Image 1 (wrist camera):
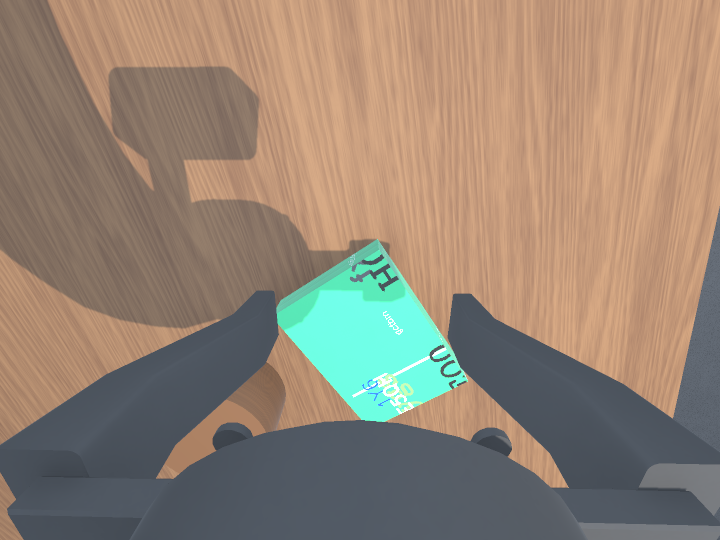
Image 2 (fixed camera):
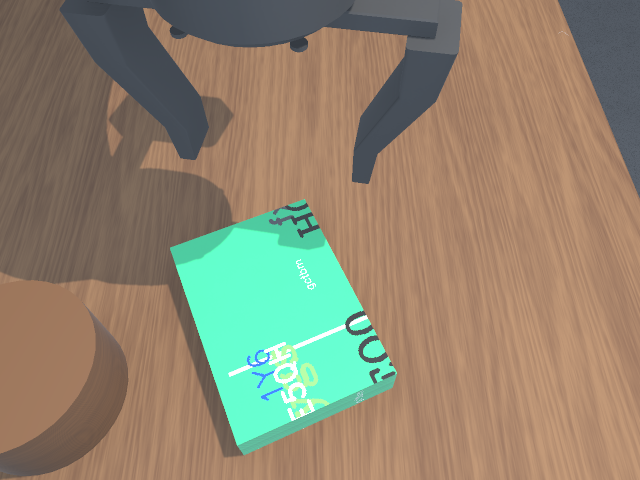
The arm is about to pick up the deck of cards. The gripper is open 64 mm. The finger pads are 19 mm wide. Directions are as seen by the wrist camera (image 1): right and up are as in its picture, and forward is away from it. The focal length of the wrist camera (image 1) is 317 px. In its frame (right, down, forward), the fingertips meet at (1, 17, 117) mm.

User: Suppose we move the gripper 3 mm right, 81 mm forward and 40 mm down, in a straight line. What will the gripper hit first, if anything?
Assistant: The deck of cards

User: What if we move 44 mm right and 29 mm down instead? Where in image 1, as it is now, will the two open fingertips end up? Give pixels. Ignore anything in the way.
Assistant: (394, 391) and (568, 395)

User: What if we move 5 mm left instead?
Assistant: (262, 314) and (435, 316)

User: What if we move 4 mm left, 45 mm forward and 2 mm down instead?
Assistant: (291, 306) and (417, 308)

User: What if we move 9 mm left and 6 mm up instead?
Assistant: (253, 299) and (426, 301)

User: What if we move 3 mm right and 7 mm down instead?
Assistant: (285, 333) and (458, 336)

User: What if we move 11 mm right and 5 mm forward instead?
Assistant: (309, 312) and (475, 315)

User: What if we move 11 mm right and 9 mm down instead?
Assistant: (307, 337) and (480, 340)
